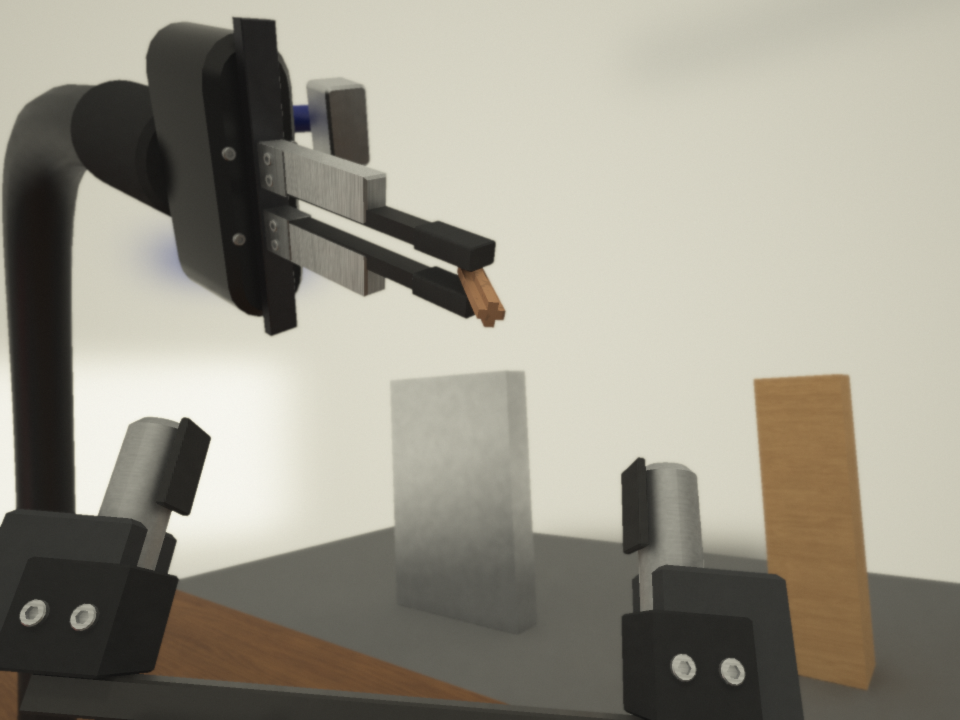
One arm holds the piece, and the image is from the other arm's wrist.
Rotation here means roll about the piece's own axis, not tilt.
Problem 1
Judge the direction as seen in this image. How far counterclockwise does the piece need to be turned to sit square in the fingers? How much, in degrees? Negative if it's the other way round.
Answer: 5
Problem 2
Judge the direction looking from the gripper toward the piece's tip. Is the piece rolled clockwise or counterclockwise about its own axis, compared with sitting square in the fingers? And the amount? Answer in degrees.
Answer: 5° counterclockwise
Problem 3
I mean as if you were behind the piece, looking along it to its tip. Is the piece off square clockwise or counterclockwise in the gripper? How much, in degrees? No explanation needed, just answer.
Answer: 5° counterclockwise
